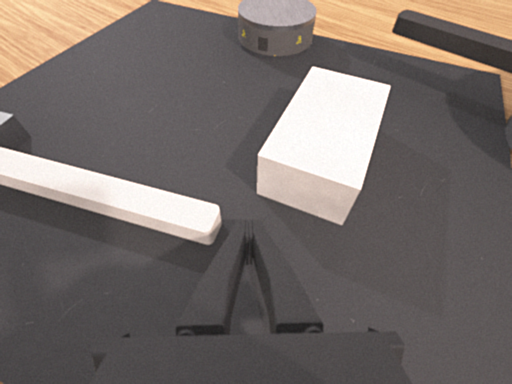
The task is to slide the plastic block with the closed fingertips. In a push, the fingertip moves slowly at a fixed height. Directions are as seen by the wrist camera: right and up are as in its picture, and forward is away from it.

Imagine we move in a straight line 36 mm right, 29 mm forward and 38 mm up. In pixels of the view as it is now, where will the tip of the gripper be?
[302, 171]

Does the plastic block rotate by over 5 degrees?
No.
